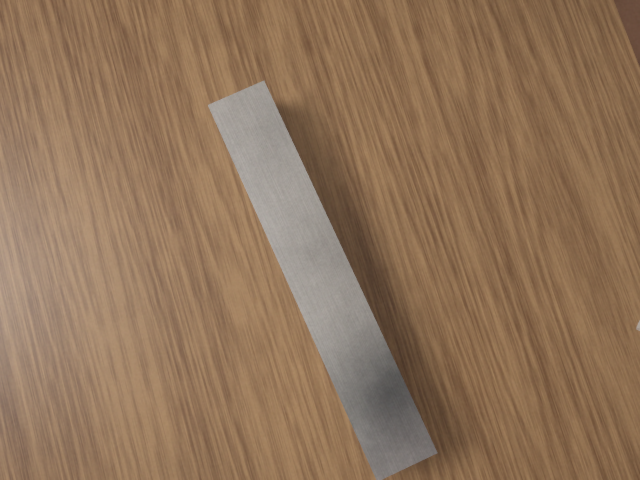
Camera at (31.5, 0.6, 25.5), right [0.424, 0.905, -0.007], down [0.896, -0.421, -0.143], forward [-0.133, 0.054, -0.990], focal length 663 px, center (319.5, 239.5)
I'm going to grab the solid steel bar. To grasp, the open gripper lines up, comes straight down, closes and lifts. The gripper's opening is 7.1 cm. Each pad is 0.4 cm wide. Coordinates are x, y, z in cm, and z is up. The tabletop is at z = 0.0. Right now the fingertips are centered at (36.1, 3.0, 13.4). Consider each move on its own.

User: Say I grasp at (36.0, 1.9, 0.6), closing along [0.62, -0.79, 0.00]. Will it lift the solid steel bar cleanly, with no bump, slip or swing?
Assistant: No

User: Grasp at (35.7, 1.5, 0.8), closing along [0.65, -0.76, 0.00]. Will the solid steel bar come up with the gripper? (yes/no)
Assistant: no

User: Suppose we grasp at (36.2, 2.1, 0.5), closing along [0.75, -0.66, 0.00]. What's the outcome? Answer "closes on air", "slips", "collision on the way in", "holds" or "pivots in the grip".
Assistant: slips

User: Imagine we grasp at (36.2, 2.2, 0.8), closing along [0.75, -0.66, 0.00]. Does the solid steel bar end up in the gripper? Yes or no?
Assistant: No

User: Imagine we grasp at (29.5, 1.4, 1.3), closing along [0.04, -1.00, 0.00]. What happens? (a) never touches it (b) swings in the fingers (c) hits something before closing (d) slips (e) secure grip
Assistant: e
